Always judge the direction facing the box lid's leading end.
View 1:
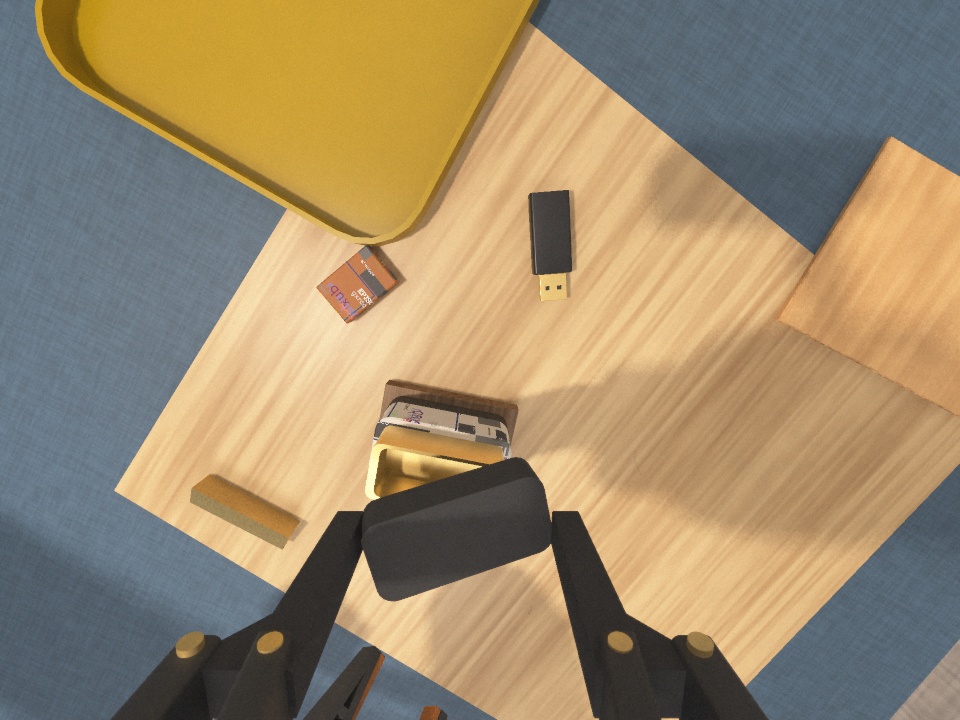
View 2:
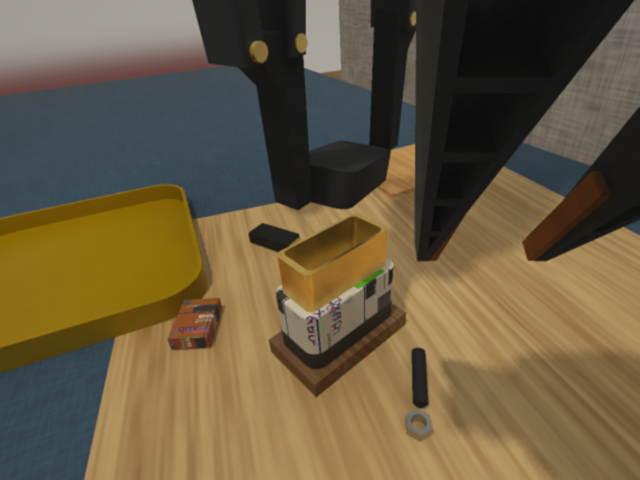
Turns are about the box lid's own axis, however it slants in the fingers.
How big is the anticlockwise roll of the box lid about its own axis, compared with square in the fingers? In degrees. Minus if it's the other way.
-12

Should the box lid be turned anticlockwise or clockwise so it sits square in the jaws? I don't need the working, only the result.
anticlockwise
